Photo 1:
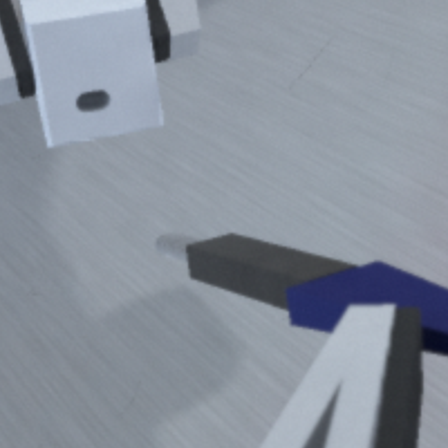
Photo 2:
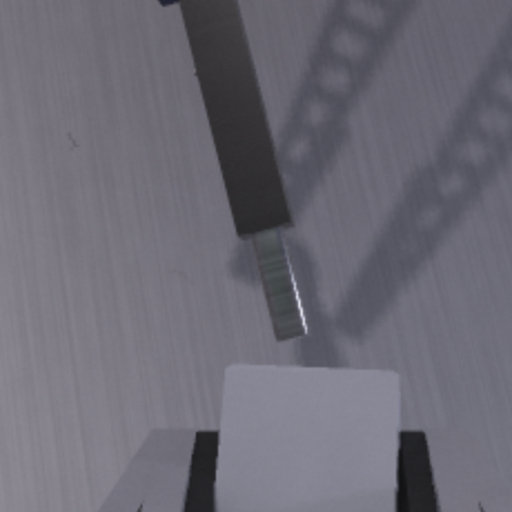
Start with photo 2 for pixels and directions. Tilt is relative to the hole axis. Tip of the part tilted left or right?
Right
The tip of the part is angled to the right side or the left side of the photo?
It is angled to the right side.
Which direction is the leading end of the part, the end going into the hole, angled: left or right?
right
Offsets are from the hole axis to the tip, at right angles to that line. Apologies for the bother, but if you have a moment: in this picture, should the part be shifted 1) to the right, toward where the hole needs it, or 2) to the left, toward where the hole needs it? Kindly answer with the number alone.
1
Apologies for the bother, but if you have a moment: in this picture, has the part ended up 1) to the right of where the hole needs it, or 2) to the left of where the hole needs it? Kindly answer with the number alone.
2
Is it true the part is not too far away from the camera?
No
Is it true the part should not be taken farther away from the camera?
Yes
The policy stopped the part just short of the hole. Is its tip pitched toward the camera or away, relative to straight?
Its tip is pitched away from the camera.
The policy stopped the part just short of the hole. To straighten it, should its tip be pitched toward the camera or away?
Its tip should be pitched toward the camera.
